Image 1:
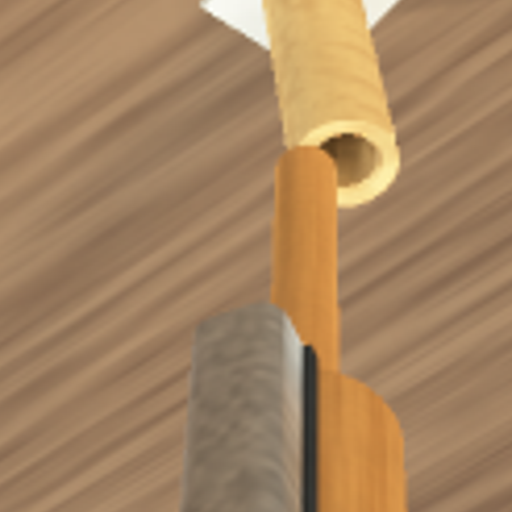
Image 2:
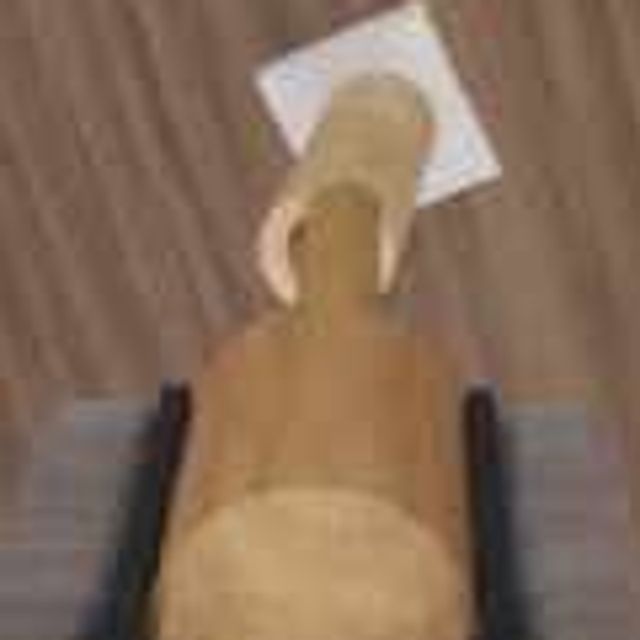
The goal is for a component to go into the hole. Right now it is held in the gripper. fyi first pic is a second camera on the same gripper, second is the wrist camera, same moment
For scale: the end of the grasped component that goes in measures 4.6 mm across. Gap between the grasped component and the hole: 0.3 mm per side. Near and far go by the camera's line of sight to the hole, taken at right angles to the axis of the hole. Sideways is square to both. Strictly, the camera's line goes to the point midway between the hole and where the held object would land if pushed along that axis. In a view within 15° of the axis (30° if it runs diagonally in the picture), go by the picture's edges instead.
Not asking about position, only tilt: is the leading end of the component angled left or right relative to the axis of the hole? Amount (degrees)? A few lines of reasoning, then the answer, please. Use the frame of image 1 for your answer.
Leading end at [305, 171]
10 mm back along its center line: [305, 249]
If it were straight, that would be at [321, 260]
The difference has a component of 14.3 px left
At about 14.04 px/mm, that's 14.3 / 14.04 = 1.0 mm
Its rear end leans asin(1.0 / 10) = 6° that way, so its leading end points right
Final answer: 6 degrees right
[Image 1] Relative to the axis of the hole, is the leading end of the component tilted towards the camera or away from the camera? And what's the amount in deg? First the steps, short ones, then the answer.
If it were straight, the component would be seen about 40° from end-on
It's seen about 34° from end-on
Its rear end leans 40 - 34 = 6° towards the camera, so its leading end points away from the camera
Final answer: 6 degrees away
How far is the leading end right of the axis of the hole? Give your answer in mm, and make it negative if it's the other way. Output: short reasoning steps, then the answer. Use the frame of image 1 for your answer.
Leading end at [305, 171], hole at [345, 163]
Gap along the axis ≈ 0.5 mm
Pushed straight in, it lands at [305, 166]
Its miss has a component of 39.9 px left
Scale that way ≈ 13.25 px/mm
Offset = 39.9 / 13.25 = 3.0 mm
Final answer: -3.0
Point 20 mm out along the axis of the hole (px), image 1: [383, 350]
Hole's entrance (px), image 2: [326, 255]
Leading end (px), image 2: [343, 216]
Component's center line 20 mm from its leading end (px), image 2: [334, 340]
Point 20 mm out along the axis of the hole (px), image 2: [263, 406]
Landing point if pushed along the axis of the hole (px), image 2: [345, 213]
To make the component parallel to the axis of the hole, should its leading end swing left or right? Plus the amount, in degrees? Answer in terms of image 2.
6 degrees right
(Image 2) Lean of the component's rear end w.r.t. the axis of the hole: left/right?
Right
